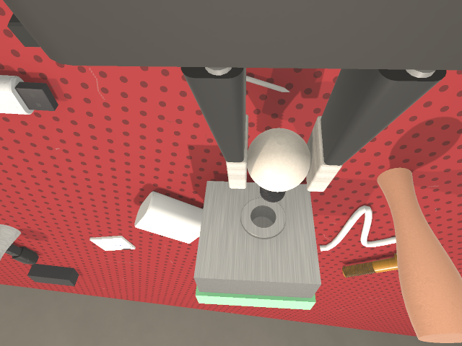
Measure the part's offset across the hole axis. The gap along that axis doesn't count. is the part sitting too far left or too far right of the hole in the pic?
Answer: too far right

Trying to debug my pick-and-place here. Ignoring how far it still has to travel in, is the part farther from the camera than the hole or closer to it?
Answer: Farther

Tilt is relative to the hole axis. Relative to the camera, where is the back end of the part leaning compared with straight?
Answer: Toward the camera

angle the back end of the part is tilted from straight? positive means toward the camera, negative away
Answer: +7°

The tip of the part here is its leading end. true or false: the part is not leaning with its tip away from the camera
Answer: false
